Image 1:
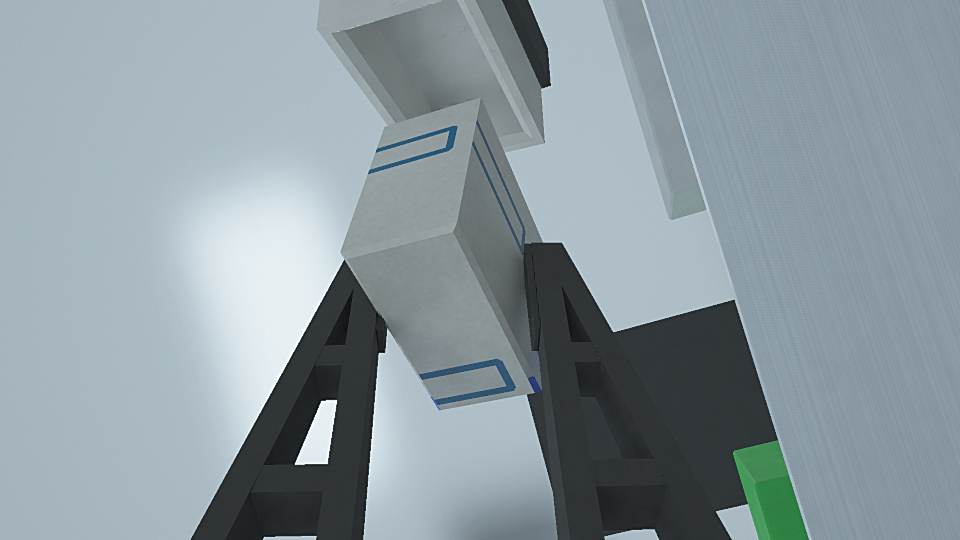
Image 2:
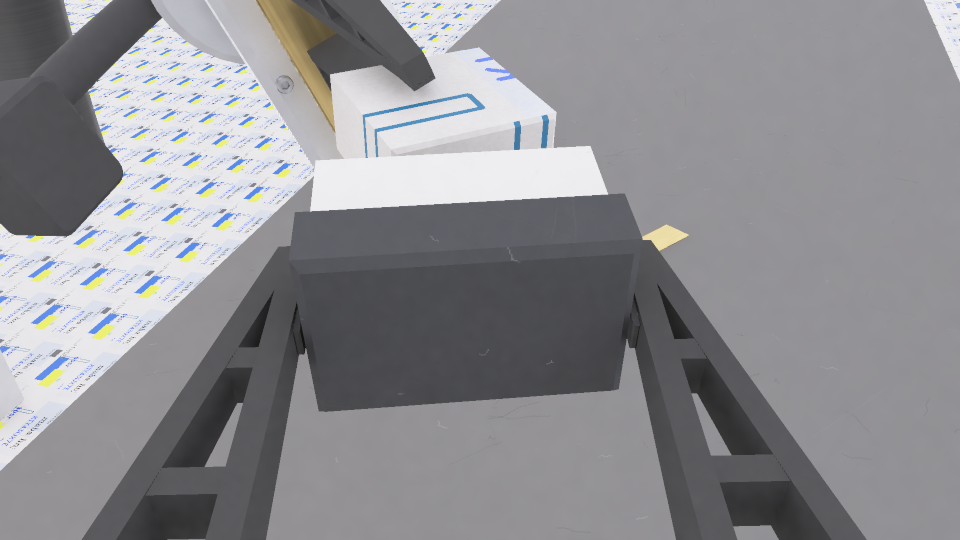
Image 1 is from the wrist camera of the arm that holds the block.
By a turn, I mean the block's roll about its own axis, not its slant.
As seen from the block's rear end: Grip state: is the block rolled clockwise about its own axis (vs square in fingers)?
no

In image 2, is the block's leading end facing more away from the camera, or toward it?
toward

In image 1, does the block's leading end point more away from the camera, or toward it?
away

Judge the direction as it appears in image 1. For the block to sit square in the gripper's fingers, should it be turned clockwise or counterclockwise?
clockwise
